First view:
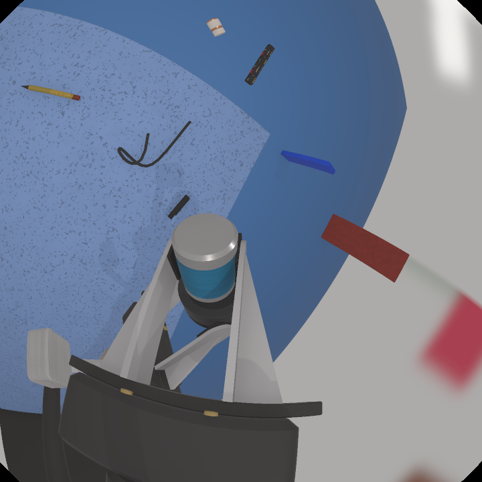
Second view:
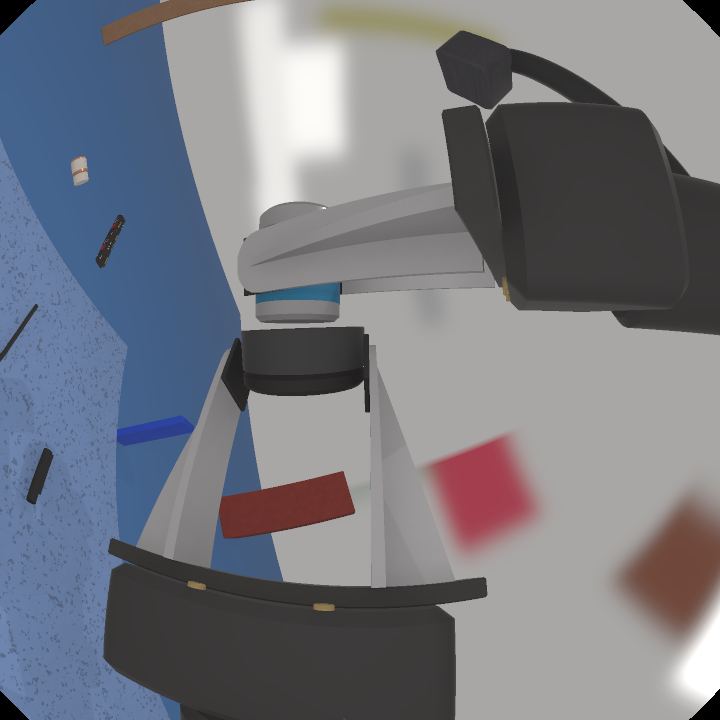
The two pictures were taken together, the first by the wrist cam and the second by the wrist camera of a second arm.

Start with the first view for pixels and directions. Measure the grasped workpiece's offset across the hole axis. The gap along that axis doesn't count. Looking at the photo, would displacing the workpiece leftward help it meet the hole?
No
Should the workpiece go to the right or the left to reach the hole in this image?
The right
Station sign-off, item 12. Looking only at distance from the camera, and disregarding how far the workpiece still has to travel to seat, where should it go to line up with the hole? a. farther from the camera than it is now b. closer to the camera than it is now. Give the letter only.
b
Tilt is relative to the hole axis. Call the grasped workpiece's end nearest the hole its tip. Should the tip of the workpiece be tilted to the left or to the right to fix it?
The tip should be tilted to the right.
